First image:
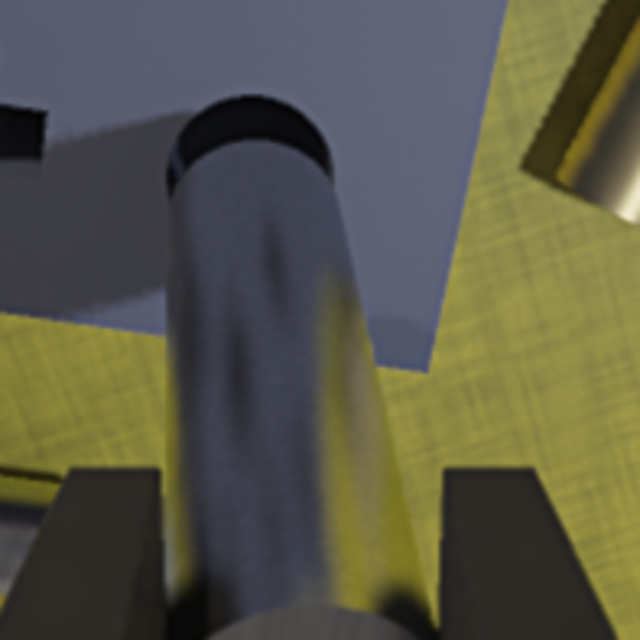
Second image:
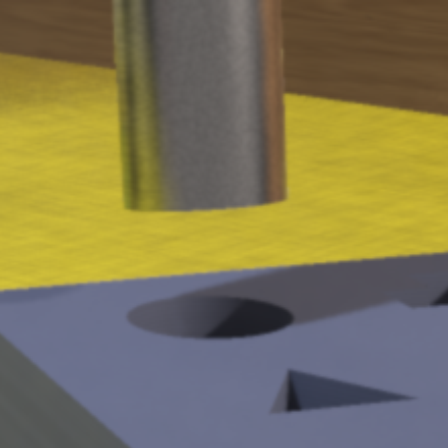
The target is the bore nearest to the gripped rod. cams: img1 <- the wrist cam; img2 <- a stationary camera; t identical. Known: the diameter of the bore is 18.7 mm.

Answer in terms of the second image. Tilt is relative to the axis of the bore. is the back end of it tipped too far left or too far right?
left
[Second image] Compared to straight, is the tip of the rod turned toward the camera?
Yes
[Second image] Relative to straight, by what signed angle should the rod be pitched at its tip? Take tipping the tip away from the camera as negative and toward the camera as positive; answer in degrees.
-7°
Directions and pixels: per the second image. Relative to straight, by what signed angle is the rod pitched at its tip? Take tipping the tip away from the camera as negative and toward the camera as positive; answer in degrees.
+7°
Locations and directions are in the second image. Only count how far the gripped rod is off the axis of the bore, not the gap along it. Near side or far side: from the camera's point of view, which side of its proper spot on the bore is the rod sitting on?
Far side
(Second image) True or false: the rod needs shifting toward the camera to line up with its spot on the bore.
True
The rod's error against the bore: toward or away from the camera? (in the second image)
Away
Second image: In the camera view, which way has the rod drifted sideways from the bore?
To the left
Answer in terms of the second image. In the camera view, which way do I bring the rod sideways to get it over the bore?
To the right
